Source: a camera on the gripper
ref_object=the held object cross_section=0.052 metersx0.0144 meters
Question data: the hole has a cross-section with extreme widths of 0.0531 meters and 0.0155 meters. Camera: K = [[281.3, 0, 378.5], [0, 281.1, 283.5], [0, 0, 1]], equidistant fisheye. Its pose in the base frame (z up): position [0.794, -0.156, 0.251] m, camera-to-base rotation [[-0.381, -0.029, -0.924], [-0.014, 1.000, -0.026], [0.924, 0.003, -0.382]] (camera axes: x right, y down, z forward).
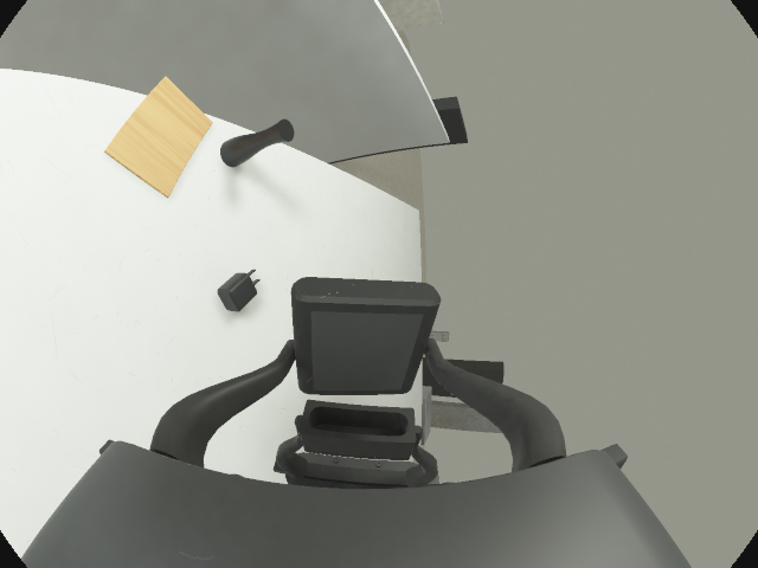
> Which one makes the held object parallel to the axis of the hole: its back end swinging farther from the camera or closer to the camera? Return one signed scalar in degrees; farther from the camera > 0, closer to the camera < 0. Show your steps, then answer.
If it were straight, the held object would be seen about 40° from end-on
It's seen about 38° from end-on
Its back end leans 40 - 38 = 2° closer to the camera, so its leading end points farther from the camera
So: 2
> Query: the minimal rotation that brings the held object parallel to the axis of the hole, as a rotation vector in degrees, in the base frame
[4, 2, -1]
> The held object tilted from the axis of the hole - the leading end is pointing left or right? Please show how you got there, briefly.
Leading end at (355, 384)
50 mm back along its center line: (367, 294)
If it were straight, that would be at (357, 290)
The difference has a component of 10.1 px right
At about 2.9 px/mm, that's 10.1 / 2.9 = 3.5 mm
Its back end leans asin(3.5 / 50) = 4° that way, so its leading end points left
So: Left
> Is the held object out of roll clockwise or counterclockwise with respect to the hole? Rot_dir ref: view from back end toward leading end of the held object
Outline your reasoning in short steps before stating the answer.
Across its leading end, its midline runs from (301, 383) to (407, 383)
Matched to the hole, that would run from (303, 376) to (408, 390)
So it's rolled about 10° counterclockwise
So: Counterclockwise
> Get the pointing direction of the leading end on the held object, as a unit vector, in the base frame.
[-0.45, 0.83, -0.32]
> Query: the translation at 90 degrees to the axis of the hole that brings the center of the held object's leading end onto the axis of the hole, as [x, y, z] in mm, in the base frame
[0.2, 0.6, 1.8]
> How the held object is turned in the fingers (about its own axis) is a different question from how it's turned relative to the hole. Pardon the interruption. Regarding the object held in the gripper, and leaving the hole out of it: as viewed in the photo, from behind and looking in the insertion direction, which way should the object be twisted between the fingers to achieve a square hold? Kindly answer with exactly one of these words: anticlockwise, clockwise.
clockwise
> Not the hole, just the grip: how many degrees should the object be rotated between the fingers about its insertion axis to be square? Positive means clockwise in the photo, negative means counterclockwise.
6°
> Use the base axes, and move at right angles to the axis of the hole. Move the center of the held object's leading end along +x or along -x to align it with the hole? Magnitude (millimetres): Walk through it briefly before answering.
Move right ≈ 1.5 mm, along [-0.44, 0.02, 0.90]
Move farther from the camera ≈ -1.1 mm, along [-0.77, -0.51, -0.37]
x: 1.5 × -0.44 + -1.1 × -0.77 = 0.2 mm
So: +x, 0.2 mm
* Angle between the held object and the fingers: 73 deg
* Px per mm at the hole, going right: 1.9
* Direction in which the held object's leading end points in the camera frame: [-0.13, 0.84, 0.52]
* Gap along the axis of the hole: 30.4 mm
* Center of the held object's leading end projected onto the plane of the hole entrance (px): (355, 419)
